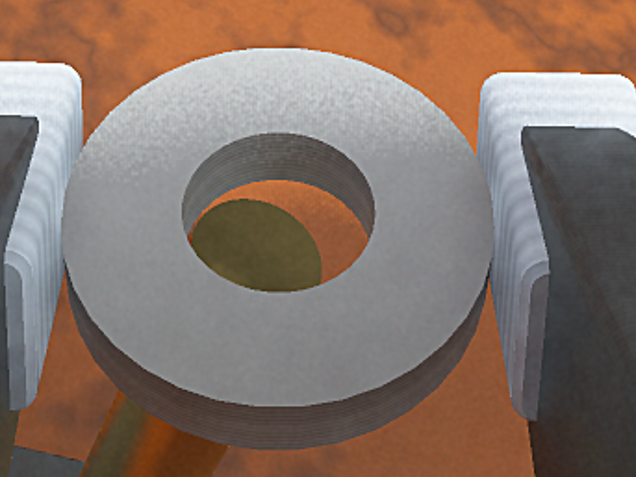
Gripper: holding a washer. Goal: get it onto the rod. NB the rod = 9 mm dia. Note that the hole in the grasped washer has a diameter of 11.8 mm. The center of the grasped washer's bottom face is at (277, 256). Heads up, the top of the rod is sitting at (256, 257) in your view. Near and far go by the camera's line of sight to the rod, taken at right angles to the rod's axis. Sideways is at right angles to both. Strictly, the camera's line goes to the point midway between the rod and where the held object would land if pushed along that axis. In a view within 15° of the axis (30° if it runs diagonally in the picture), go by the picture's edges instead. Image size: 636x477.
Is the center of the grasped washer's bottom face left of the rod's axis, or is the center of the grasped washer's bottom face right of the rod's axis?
right
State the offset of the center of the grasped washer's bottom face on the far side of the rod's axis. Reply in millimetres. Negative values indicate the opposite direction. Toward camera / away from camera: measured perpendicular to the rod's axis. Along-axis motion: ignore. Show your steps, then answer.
Bottom at (277, 256), rod at (256, 257)
Gap along the axis ≈ 3.9 mm
Pushed straight on, it lands at (259, 289)
Its miss has a component of 27.4 px toward the camera
Scale that way ≈ 12.65 px/mm
Offset = 27.4 / 12.65 = 2.2 mm
=> -2.2
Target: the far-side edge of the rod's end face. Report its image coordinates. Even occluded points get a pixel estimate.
(282, 209)
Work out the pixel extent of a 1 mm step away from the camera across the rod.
12.4
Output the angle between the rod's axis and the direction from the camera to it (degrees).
38 deg
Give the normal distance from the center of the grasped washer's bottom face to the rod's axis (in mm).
2.4 mm
